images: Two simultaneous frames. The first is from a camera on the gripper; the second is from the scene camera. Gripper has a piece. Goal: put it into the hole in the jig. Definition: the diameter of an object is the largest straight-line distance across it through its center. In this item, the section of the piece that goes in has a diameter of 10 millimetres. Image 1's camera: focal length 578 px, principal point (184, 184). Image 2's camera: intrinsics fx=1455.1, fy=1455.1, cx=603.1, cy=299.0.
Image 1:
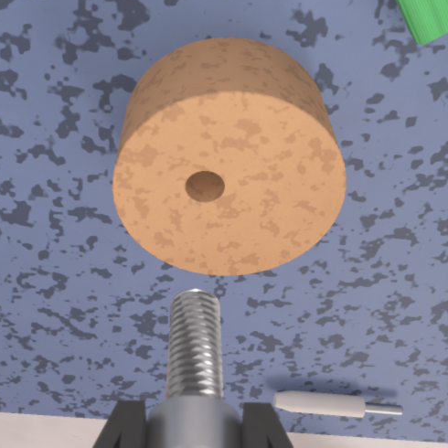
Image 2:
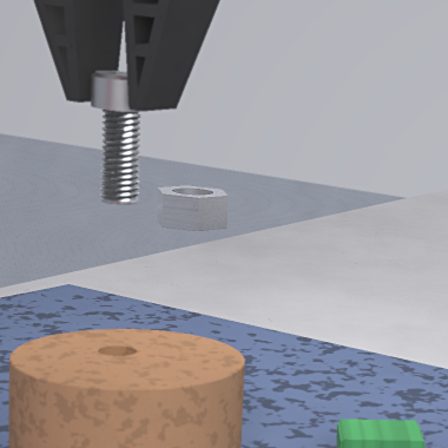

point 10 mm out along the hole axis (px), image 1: (205, 212)
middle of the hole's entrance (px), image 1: (204, 186)
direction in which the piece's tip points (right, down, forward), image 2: [-0.10, 0.97, 0.21]
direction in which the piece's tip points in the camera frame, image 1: [0.02, -0.61, 0.79]
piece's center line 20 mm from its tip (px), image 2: (121, 127)
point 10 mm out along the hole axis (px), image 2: (118, 315)
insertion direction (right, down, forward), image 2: [-0.10, 0.97, 0.21]
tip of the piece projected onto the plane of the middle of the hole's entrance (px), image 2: (115, 348)

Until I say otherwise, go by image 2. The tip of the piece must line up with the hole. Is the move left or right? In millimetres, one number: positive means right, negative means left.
0.5
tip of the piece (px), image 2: (119, 201)
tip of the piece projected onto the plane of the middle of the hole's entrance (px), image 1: (196, 180)

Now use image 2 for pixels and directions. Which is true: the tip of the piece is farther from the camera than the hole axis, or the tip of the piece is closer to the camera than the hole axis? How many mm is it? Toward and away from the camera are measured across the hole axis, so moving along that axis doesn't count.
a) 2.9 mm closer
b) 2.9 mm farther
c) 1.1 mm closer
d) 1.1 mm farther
b
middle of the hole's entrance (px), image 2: (117, 350)
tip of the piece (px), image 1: (195, 304)
